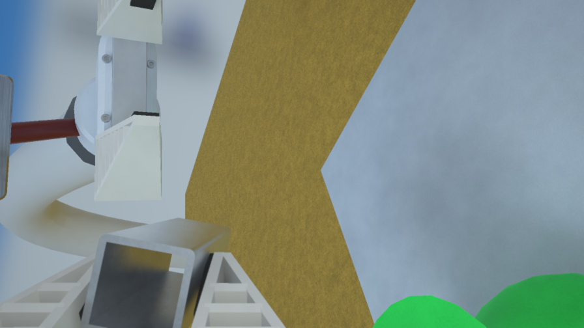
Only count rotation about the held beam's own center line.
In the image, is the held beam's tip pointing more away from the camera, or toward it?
away
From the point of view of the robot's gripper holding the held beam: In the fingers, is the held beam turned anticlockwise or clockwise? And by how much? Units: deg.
10° clockwise
